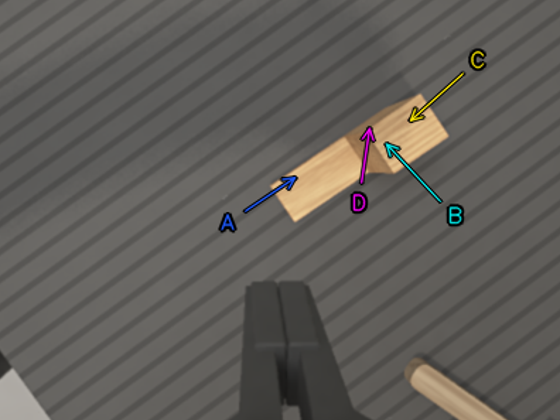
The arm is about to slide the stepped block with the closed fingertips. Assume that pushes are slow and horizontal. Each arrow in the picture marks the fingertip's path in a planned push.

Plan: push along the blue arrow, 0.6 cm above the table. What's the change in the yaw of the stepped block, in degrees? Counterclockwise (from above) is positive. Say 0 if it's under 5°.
0
